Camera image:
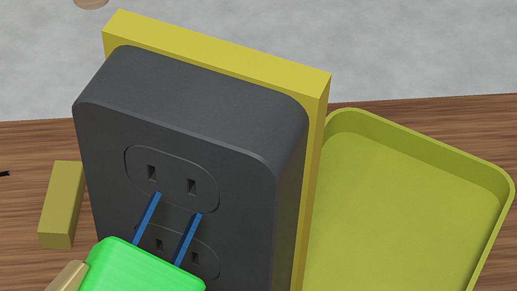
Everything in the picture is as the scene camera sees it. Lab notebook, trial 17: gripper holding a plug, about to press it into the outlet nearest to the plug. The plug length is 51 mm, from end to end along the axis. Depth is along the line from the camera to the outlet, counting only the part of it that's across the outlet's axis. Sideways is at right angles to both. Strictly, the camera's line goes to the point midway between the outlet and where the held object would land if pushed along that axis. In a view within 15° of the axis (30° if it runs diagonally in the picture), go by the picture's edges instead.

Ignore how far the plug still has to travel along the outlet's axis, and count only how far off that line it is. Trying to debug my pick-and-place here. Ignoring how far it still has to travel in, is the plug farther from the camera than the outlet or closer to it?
Closer
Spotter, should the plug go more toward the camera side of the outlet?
No
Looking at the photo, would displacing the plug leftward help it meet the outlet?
Yes
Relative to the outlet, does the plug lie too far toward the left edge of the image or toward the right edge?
It lies too far toward the right edge.
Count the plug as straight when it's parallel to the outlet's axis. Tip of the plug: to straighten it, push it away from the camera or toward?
Away
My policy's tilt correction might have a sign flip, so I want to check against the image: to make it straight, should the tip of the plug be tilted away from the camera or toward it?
The tip should be tilted away from the camera.
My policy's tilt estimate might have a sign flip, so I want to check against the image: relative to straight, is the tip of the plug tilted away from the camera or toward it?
The tip is tilted toward the camera.
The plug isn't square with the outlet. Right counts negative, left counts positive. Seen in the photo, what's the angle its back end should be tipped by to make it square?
5°
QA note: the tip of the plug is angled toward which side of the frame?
Left
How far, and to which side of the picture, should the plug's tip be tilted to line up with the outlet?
5° to the right
